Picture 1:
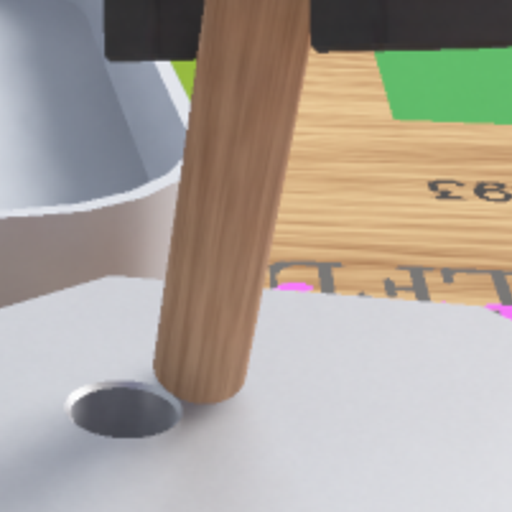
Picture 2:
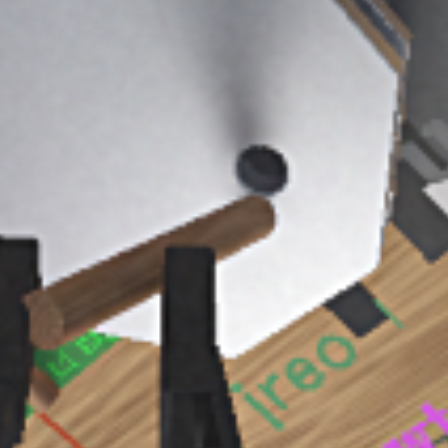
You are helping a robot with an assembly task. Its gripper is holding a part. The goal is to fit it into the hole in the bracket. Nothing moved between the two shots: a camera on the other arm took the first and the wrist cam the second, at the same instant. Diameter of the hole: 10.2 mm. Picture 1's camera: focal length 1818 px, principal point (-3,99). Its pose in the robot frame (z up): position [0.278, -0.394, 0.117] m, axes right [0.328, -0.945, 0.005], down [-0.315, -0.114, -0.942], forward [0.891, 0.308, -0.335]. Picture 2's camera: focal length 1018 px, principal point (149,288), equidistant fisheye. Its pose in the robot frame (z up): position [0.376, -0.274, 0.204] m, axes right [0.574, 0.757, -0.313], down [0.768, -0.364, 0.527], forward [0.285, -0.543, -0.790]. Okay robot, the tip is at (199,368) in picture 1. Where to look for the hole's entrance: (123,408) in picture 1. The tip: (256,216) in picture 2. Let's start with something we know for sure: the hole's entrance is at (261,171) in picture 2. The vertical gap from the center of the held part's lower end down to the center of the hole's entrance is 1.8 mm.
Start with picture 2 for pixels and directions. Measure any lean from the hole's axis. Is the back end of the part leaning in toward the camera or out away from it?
toward

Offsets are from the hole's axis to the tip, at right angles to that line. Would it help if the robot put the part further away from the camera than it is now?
No

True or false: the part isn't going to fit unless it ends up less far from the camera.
True
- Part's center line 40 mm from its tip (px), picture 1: (253,49)
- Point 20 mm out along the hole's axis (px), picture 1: (129,215)
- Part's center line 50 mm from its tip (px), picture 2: (96,294)
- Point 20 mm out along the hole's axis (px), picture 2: (237,220)
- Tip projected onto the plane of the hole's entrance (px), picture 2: (258,212)
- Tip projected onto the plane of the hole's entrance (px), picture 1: (198,384)

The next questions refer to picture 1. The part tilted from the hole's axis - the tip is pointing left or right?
Left

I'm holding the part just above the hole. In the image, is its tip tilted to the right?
No
